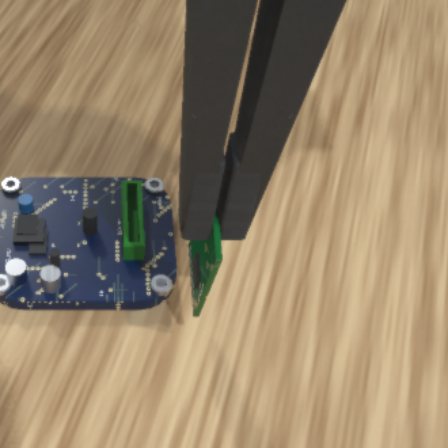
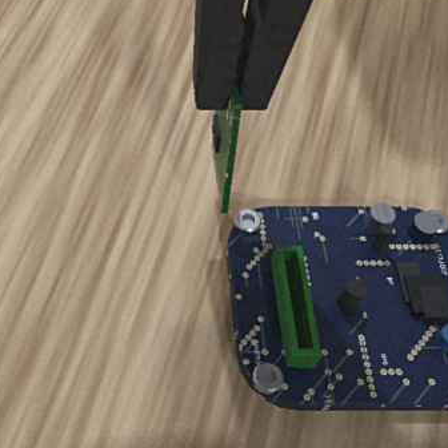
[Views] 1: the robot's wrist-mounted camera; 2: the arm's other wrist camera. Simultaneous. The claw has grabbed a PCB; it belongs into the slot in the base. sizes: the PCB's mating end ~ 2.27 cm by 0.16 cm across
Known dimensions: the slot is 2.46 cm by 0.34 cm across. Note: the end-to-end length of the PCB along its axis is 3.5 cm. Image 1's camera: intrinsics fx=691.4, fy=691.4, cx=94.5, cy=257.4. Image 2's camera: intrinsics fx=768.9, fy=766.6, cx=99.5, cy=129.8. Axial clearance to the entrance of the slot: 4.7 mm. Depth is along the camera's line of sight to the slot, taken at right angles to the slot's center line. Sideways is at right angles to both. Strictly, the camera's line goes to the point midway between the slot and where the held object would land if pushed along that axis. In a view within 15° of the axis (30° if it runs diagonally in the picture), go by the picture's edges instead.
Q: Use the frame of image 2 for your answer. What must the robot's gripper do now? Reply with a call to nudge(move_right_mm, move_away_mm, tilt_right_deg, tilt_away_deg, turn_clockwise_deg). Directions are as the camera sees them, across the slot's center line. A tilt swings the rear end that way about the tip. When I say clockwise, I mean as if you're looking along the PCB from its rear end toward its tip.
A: nudge(26.1, -21.5, 5, -8, 0)
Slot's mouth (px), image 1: [133, 211]
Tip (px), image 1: [193, 280]
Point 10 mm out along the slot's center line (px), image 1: [134, 190]
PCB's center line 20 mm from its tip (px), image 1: [205, 246]
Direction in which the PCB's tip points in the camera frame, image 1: [-0.03, 0.46, 0.89]
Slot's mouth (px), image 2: [297, 297]
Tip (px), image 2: [219, 179]
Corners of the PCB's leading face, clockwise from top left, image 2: [211, 147], [217, 147], [227, 213], [221, 214]
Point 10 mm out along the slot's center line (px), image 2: [307, 278]
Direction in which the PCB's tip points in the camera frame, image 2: [0.03, 0.73, 0.69]
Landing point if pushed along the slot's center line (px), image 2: [216, 189]
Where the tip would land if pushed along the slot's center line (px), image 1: [191, 289]
